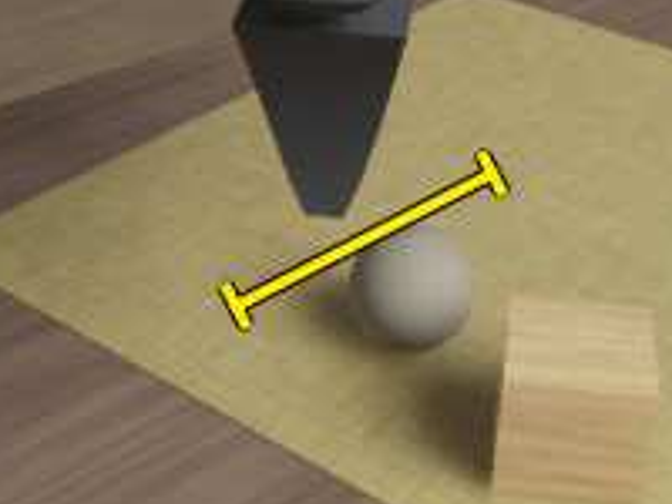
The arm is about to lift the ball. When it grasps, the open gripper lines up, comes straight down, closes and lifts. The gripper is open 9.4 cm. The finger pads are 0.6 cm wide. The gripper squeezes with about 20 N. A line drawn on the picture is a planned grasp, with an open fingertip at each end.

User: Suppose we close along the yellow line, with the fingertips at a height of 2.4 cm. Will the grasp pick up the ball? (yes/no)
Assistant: no
